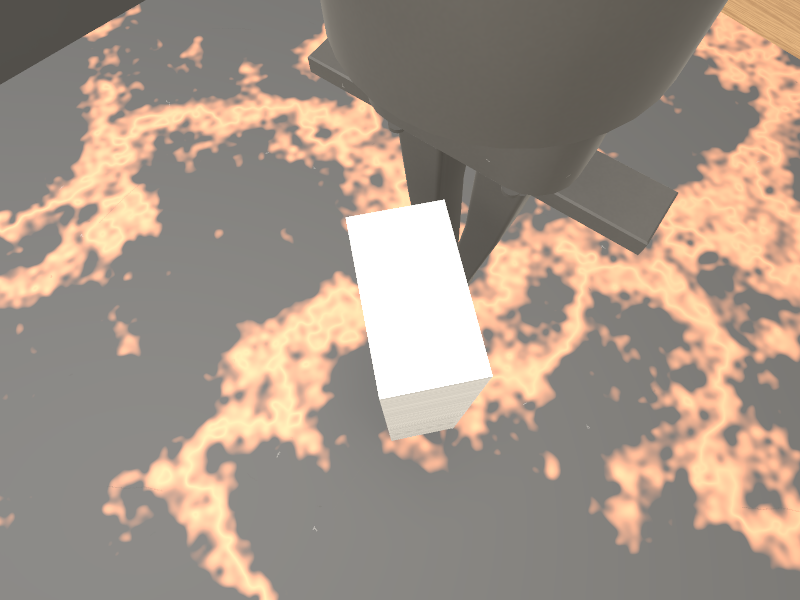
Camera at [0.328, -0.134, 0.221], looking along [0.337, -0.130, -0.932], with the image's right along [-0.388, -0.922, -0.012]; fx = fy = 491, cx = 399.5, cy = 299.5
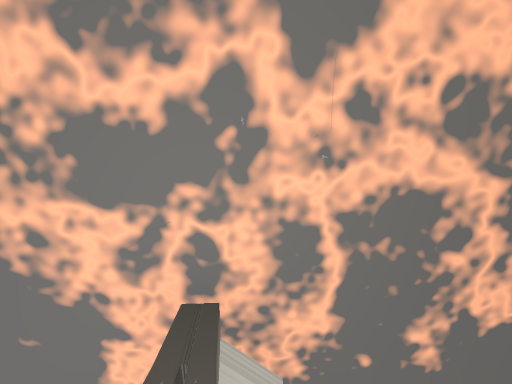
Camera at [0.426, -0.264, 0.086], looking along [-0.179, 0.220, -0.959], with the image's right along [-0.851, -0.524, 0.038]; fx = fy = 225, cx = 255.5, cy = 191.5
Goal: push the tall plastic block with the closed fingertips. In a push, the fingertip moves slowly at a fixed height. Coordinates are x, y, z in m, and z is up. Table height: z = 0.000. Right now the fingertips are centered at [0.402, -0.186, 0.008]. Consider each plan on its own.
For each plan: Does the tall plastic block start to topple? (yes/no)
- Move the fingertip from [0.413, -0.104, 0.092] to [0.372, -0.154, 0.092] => yes
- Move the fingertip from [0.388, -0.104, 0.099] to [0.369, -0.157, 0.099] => yes
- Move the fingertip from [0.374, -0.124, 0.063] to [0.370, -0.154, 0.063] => yes
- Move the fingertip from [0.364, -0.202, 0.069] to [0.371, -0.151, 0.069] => yes
